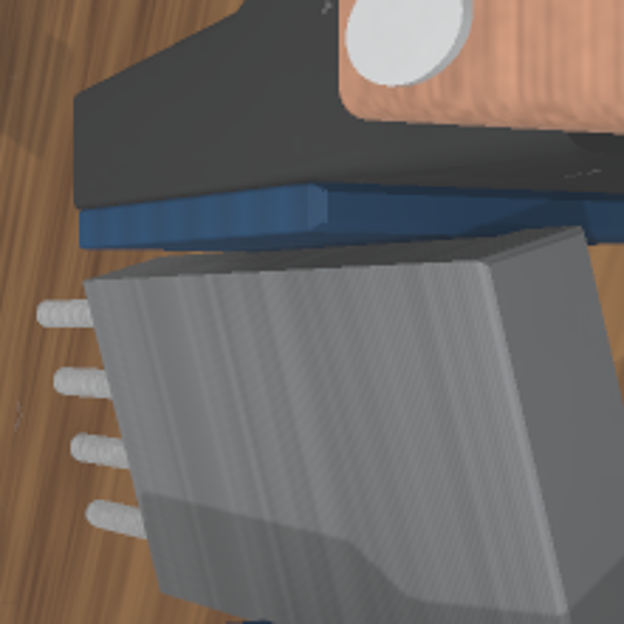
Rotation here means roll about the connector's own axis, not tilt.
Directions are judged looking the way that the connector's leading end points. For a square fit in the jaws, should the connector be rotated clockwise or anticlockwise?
clockwise

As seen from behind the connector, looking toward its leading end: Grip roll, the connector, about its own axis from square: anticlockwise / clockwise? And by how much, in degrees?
16° anticlockwise
